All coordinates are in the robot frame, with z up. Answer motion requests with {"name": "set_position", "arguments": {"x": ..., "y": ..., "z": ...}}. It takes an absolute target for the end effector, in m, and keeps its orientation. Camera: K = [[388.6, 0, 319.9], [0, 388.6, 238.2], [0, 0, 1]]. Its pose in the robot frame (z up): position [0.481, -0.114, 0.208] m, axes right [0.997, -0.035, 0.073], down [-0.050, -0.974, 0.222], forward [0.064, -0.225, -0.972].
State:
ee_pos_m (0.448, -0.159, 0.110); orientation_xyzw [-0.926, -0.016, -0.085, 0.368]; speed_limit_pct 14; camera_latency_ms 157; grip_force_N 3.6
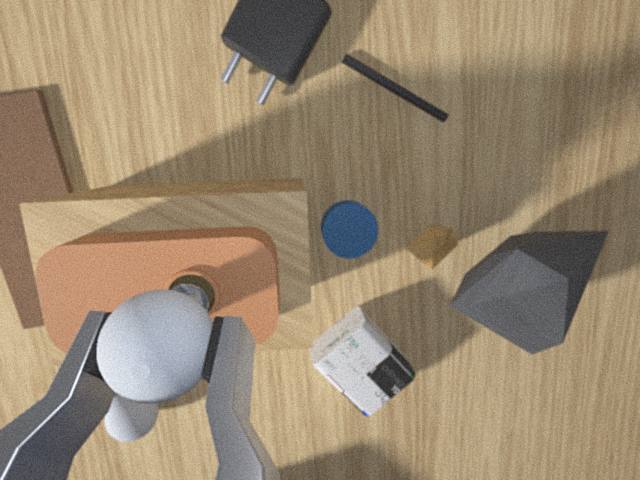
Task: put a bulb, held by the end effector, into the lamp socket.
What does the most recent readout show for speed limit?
14%

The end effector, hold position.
{"name": "set_position", "arguments": {"x": 0.448, "y": -0.159, "z": 0.110}}

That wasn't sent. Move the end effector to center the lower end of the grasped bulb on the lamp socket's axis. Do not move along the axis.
{"name": "set_position", "arguments": {"x": 0.449, "y": -0.157, "z": 0.110}}
